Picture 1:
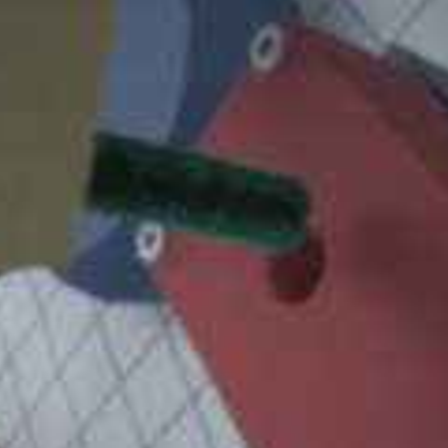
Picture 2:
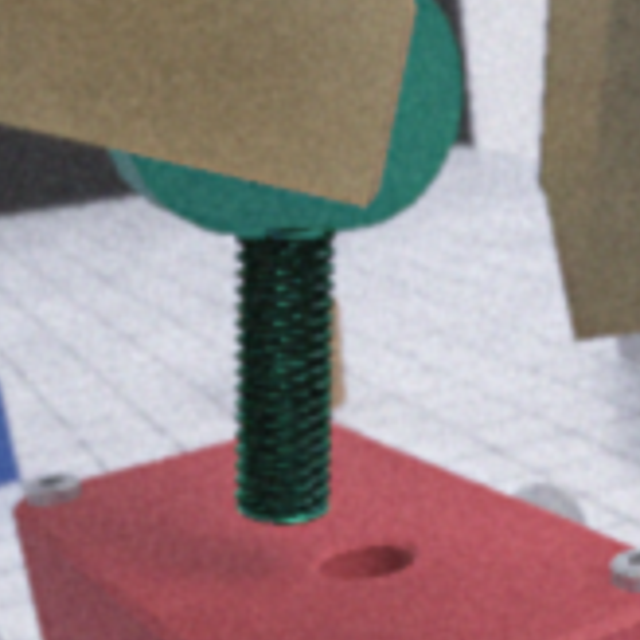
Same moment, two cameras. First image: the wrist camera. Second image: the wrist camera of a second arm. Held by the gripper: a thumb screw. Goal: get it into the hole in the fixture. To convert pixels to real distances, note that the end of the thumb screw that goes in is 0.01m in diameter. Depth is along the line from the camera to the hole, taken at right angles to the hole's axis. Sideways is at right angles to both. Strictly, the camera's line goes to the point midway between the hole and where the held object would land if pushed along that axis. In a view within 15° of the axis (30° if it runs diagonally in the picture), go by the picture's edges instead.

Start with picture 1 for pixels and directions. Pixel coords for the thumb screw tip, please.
(290, 214)
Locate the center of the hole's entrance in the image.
(294, 263)
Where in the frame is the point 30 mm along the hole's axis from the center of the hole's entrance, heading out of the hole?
(95, 211)
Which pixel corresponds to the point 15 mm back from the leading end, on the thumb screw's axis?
(178, 188)
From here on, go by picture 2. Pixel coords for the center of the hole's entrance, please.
(365, 558)
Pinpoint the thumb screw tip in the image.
(282, 508)
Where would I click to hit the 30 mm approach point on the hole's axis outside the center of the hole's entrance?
(327, 273)
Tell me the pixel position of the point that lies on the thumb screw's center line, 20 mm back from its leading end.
(284, 315)
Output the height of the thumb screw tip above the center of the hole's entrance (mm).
7.2
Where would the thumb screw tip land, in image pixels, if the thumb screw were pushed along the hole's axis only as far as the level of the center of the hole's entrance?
(292, 573)
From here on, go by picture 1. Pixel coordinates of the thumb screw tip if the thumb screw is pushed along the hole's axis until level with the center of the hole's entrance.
(333, 228)
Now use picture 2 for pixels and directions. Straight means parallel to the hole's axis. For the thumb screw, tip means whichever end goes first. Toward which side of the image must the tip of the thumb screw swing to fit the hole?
Right
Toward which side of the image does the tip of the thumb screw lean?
Left
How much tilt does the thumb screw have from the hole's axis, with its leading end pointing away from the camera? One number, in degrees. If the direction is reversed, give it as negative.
+2
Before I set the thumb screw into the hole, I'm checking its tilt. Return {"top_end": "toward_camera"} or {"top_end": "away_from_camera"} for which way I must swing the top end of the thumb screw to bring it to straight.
{"top_end": "away_from_camera"}
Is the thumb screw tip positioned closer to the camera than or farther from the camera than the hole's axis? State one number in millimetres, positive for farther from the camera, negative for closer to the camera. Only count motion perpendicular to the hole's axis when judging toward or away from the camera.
-1.4
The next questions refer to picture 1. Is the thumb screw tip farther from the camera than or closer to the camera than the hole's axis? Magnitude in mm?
5.3 mm closer
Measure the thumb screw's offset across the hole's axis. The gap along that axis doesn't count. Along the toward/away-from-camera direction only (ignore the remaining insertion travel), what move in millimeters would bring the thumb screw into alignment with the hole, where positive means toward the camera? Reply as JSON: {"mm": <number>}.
{"mm": -5.3}
